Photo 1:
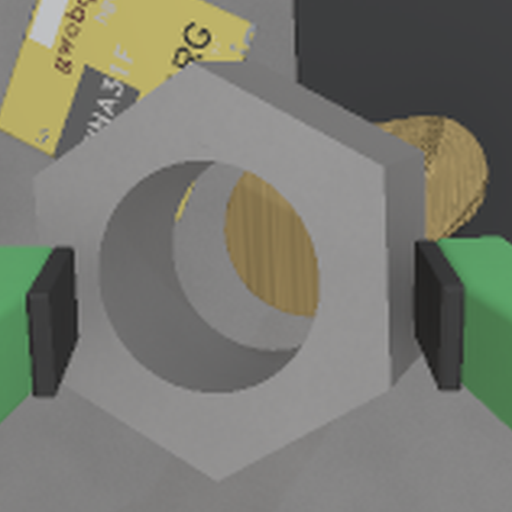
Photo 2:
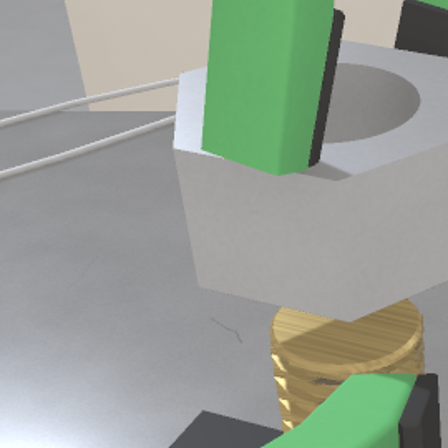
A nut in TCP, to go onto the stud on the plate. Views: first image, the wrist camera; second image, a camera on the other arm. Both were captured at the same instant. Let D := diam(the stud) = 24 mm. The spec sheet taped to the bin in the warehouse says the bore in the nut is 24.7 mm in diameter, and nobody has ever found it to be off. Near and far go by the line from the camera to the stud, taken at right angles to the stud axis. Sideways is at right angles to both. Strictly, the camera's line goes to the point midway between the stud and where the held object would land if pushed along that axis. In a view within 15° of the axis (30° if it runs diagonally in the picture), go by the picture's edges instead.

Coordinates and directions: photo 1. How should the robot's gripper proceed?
It's lined up and straight, so slide it straight on.
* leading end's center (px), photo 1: [267, 250]
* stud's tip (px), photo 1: [304, 232]
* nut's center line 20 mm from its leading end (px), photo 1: [206, 278]
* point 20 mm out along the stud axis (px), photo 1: [254, 255]
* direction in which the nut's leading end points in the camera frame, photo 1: [0.35, -0.20, 0.91]
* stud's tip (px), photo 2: [346, 321]
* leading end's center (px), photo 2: [338, 236]
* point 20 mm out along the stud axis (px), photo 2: [335, 203]
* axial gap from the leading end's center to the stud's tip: 1.49 cm
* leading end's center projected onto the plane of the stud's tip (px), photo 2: [346, 322]
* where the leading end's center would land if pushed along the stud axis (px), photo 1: [303, 233]
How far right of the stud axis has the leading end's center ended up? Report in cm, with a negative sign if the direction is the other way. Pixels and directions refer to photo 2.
0.01
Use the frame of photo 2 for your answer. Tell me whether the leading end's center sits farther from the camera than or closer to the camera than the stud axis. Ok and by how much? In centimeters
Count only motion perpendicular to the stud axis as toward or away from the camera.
closer, 0.02 cm
